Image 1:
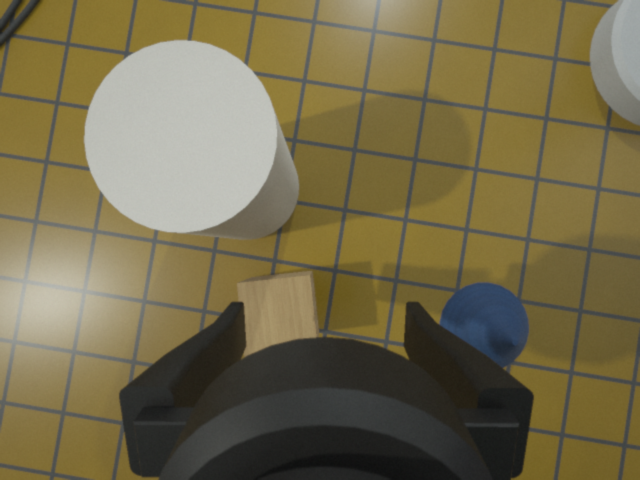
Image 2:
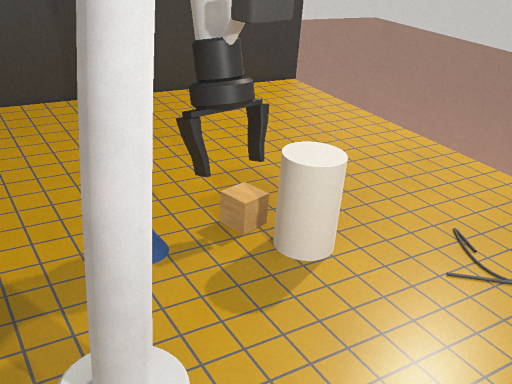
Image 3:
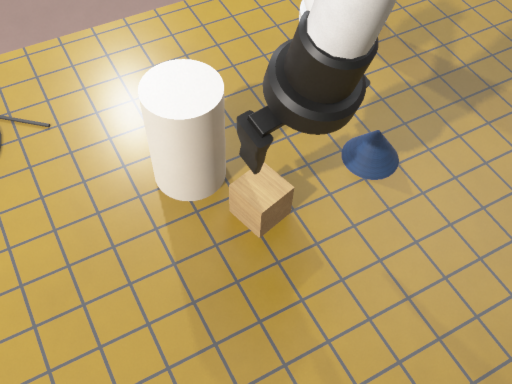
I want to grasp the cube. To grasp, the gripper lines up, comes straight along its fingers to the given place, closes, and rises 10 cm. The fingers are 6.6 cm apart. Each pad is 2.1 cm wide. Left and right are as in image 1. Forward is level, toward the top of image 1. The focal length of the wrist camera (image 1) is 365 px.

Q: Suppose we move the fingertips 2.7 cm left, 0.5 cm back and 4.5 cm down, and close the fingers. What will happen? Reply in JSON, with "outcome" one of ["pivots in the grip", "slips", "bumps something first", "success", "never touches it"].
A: {"outcome": "success"}

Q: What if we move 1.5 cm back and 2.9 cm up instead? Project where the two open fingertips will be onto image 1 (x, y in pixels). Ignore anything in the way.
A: [226, 386] and [423, 387]

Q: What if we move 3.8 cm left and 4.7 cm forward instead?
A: [156, 211] and [313, 210]
